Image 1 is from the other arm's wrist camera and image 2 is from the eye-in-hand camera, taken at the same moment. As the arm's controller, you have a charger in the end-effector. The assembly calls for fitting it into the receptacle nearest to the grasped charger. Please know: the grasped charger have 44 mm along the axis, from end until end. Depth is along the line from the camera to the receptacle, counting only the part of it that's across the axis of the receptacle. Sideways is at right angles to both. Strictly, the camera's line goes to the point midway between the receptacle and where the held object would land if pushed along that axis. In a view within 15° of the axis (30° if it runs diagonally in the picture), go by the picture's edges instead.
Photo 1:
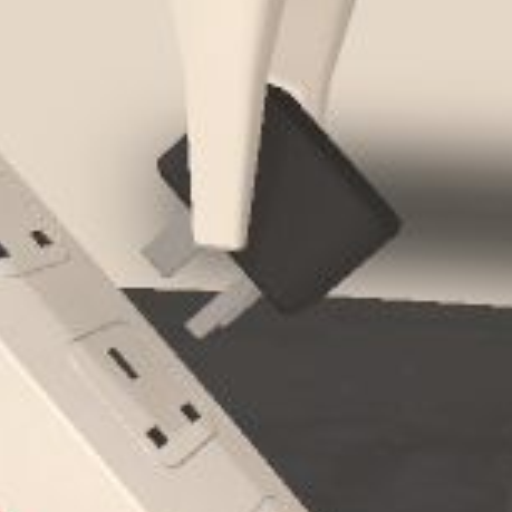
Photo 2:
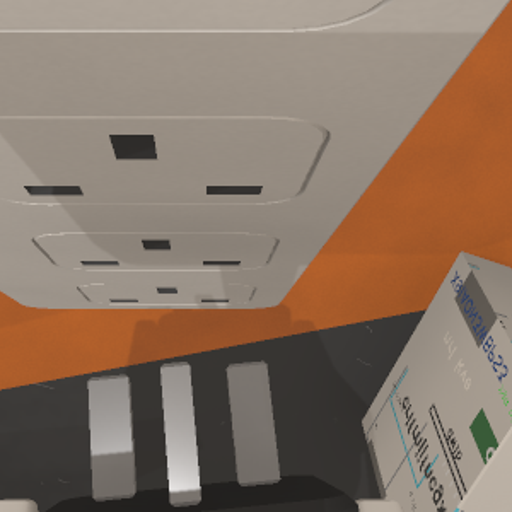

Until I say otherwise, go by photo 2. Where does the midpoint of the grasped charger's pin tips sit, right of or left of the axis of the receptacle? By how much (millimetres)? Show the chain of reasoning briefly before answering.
Tip at [176, 366], receptacle at [158, 253]
Gap along the axis ≈ 19.0 mm
Pushed straight in, it lands at [177, 240]
Its miss has a component of 18.6 px right
Scale that way ≈ 6.1 px/mm
Offset = 18.6 / 6.1 = 3.0 mm
=> right, 3.0 mm
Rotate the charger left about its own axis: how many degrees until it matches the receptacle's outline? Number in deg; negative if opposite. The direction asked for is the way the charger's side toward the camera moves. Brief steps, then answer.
Across its tip, its midline runs from [81, 375] to [270, 357]
Matched to the receptacle, that would run from [81, 375] to [270, 357]
So it's rolled about 0°
=> 0
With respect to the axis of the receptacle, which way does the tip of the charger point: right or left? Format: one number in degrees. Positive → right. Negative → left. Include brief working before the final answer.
Tip at [176, 366]
10 mm back along its center line: [182, 439]
If it were straight, that would be at [175, 439]
The difference has a component of 6.3 px right
At about 6.91 px/mm, that's 6.3 / 6.91 = 0.9 mm
Its rear end leans asin(0.9 / 10) = 5° that way, so its tip points left
=> -5
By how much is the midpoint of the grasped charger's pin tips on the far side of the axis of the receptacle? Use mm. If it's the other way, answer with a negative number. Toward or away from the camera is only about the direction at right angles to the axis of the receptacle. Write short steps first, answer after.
Photo 2: tip at [176, 366], receptacle at [158, 253]
Photo 1: tip at [177, 291], receptacle at [145, 390]
Let g be the gap along the axis, d the offset away from photo 2's camera, and s the offset to the right in photo 2
s ≈ 3.0 mm
In photo 2 it looks 16.6 mm out along the axis: 0.98 g + 0.18 d = 16.6
In photo 1 it looks -11.2 mm across the axis (down is positive): 0.99 d + 0.1 s = -11.2
Solving: g = 19.1 mm, d = -11.6 mm
=> -11.6
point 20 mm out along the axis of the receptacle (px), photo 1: [211, 332]
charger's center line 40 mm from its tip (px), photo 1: [318, 166]
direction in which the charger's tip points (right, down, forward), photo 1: [-0.69, 0.59, 0.42]
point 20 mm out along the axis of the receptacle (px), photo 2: [156, 377]
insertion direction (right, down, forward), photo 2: [0.00, -0.93, 0.36]
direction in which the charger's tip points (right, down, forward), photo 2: [-0.09, -0.93, 0.35]
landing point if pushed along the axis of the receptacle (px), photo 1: [117, 347]
